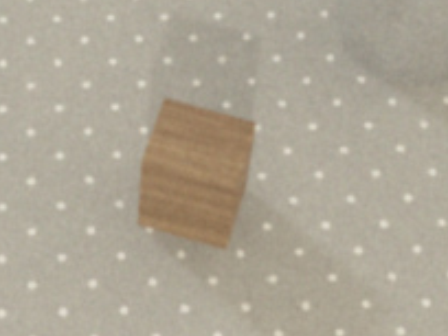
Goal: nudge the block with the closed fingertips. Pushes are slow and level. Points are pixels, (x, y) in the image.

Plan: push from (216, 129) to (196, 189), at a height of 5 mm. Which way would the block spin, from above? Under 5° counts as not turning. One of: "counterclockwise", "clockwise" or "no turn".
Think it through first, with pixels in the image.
In the image, it goes mostly down.
The center of mass is at (195, 174). Projected to the push's height, it's at (192, 200).
The push's line passes through the center of mass.
Pushing down, through the center of mass, slides it with almost no turn.
Answer: no turn
